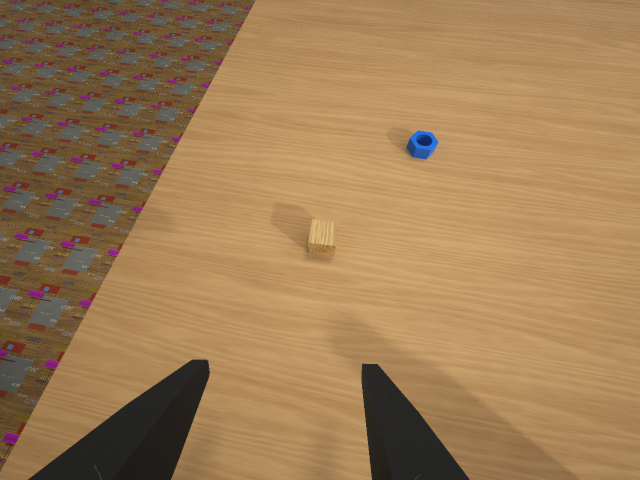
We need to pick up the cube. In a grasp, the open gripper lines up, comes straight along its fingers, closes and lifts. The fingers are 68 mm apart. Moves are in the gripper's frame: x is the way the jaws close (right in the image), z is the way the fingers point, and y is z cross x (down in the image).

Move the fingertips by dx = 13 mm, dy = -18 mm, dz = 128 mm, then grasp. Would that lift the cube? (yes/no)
yes
